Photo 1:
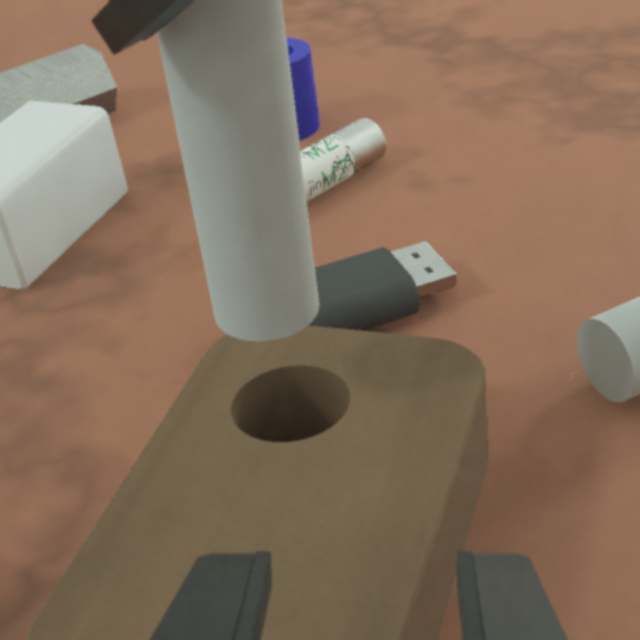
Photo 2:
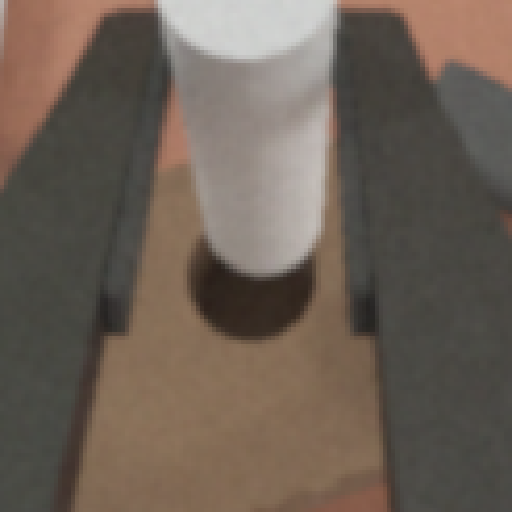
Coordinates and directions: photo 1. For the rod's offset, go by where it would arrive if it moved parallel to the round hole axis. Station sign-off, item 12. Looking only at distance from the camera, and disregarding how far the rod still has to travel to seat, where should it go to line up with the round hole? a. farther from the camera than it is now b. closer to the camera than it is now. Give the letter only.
b
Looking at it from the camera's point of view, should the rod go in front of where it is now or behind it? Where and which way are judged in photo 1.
front
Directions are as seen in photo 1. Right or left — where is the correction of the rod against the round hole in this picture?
Right
